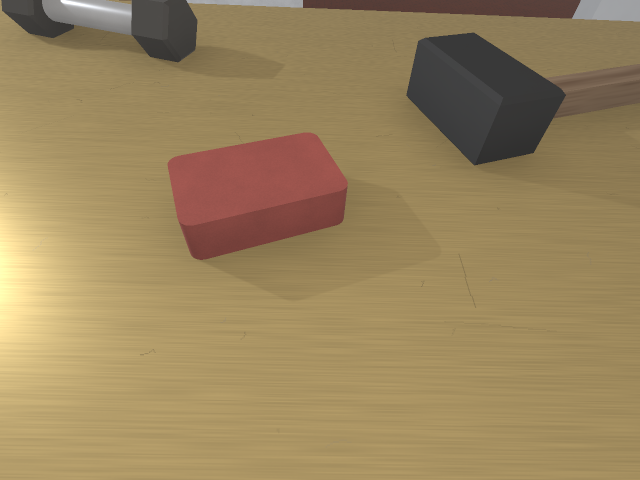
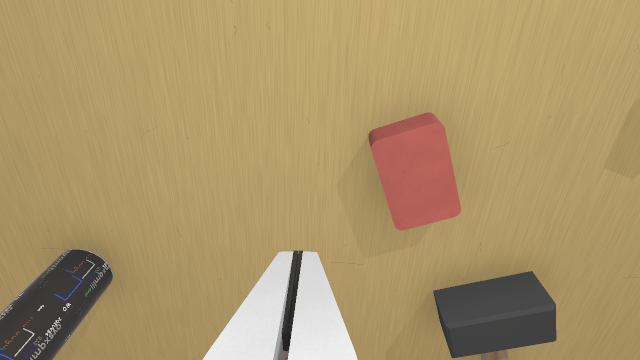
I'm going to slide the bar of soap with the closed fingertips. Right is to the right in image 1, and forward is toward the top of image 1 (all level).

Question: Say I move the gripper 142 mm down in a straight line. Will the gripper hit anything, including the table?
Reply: No.
